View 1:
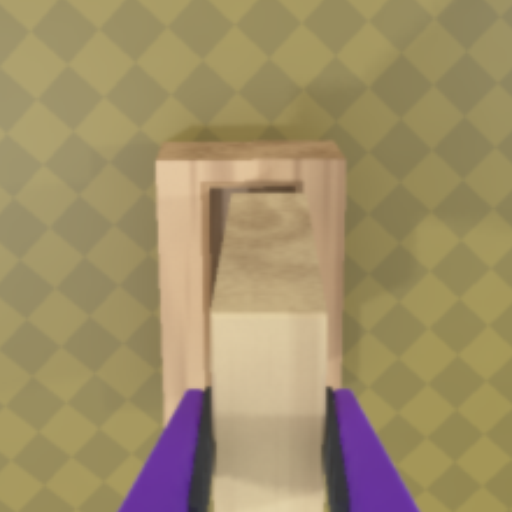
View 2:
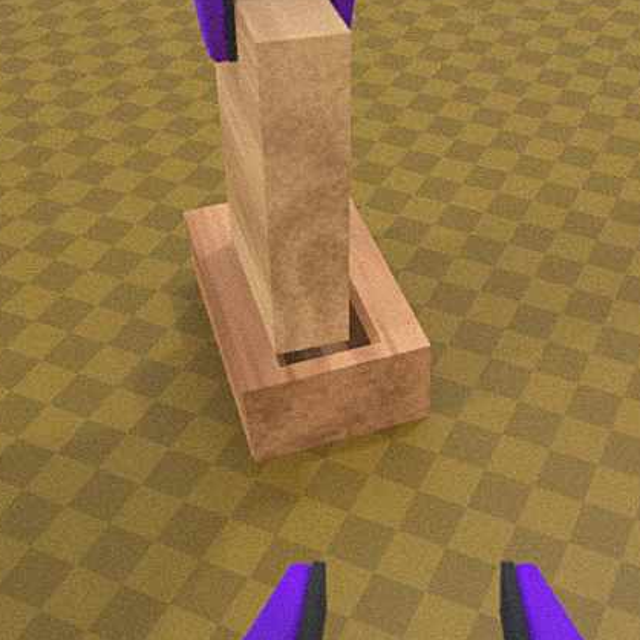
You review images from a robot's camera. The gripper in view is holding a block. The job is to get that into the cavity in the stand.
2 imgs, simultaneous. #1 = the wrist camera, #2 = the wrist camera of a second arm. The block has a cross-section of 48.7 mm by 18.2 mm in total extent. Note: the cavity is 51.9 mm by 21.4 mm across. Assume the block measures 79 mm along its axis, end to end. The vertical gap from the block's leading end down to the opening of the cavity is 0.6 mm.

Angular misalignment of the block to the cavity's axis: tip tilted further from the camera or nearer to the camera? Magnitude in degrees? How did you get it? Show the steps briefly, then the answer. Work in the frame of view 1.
If it were straight, the block would be seen about 20° from end-on
It's seen about 20° from end-on
Its tail end leans 20 - 20 = 0°
Final answer: 0°
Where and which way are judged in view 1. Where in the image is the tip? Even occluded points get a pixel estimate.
(268, 286)
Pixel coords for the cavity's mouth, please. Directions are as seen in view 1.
(253, 288)
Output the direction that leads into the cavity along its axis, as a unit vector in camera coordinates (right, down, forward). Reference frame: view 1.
[-0.05, -0.25, 0.97]
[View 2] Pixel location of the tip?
(286, 287)
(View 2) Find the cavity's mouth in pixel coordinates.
(301, 283)
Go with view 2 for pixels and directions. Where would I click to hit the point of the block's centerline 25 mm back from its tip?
(282, 205)
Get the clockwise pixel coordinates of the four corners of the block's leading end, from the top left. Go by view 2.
(233, 239), (295, 229), (345, 340), (277, 354)
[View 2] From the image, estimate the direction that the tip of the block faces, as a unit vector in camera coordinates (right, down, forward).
[-0.05, 0.74, 0.68]
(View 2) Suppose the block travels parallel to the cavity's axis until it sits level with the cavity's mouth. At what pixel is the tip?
(286, 289)
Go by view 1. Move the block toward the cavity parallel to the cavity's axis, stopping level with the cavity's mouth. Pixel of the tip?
(268, 285)
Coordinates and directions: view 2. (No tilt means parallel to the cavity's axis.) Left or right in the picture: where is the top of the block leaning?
Right
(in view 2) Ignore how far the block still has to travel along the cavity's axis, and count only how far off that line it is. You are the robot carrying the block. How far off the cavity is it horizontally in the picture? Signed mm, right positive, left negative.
-3.7 mm
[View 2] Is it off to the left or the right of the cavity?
left
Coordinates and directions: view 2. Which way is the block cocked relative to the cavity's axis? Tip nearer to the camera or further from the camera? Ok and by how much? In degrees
1° nearer
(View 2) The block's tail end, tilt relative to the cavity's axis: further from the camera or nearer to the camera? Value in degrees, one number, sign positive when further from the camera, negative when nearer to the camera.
1
